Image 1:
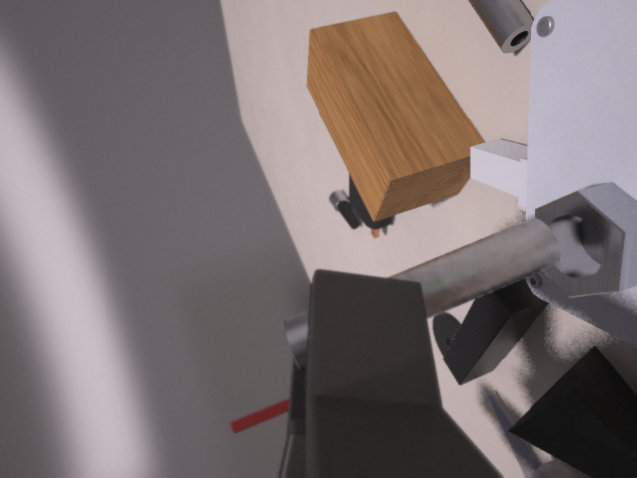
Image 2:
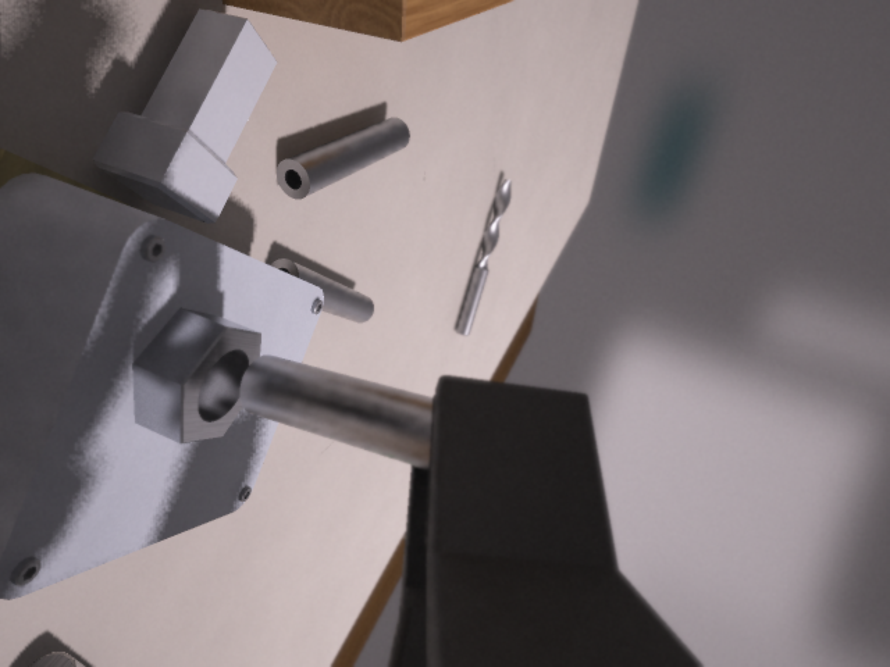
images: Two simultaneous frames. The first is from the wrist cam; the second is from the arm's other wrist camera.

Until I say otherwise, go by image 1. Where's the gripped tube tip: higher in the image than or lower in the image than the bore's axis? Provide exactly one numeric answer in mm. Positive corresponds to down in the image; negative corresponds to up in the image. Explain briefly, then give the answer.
Tip at (541, 241), bore at (572, 247)
Gap along the axis ≈ 6.4 mm
Pushed straight in, it lands at (563, 236)
Its miss has a component of 13.2 px up in the image
Scale that way ≈ 4.23 px/mm
Offset = 13.2 / 4.23 = 3.1 mm
Answer: -3.1
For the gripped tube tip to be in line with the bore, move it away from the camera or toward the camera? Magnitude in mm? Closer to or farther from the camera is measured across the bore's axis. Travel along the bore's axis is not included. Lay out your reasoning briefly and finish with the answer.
Image 1: tip at (541, 241), bore at (572, 247)
Image 2: tip at (262, 384), bore at (225, 385)
Let g be the gap along the axis, d the offset away from image 1's camera, and s the offset downward in image 1
s ≈ -3.1 mm
In image 1 it looks 5.5 mm out along the axis: 0.71 g + 0.7 d + 0.01 s = 5.5
In image 2 it looks 6.3 mm out along the axis: 0.88 g - 0.32 d - 0.36 s = 6.3
Solving: g = 6.4 mm, d = 1.4 mm
Answer: Toward, 1.4 mm
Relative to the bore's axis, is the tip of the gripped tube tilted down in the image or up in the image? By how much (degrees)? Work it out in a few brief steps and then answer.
Tip at (541, 241)
50 mm back along its center line: (349, 321)
If it were straight, that would be at (348, 295)
The difference has a component of 26.8 px down in the image
At about 4.59 px/mm, that's 26.8 / 4.59 = 5.8 mm
Its back end leans asin(5.8 / 50) = 7° that way, so its tip points up in the image
Answer: Up, 7 deg
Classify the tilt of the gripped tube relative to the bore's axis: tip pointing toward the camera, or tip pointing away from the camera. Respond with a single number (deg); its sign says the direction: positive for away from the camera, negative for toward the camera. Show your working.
If it were straight, the gripped tube would be seen about 48° from end-on
It's seen about 61° from end-on
Its back end leans 61 - 48 = 13° away from the camera, so its tip points toward the camera
Answer: -13
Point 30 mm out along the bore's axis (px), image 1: (464, 277)
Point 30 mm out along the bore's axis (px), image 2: (358, 442)
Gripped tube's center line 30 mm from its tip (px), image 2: (390, 421)
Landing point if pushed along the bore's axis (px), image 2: (235, 373)
